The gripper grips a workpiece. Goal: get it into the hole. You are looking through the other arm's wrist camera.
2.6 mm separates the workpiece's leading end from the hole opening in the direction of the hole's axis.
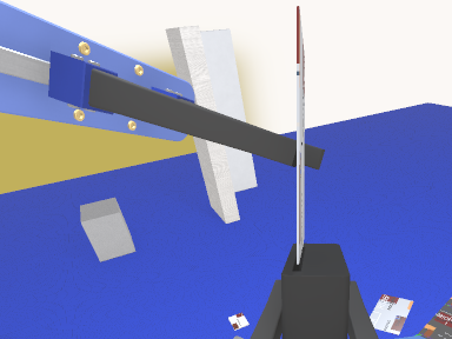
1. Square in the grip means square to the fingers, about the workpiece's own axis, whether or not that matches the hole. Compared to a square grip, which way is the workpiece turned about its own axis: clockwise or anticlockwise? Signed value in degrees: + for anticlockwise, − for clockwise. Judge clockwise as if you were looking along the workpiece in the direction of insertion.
+15
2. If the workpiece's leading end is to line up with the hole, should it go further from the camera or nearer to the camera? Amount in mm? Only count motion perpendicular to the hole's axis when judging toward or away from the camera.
Unclear from this view: somewhere between 6.0 mm nearer and 6.0 mm further. A closer look or another angle would help.
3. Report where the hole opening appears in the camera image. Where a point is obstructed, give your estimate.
(300, 256)
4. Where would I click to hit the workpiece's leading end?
(300, 251)
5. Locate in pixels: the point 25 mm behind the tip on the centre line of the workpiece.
(301, 195)
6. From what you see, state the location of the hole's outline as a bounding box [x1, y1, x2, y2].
[292, 246, 305, 271]
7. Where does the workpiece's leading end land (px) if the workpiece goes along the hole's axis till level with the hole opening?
(300, 256)
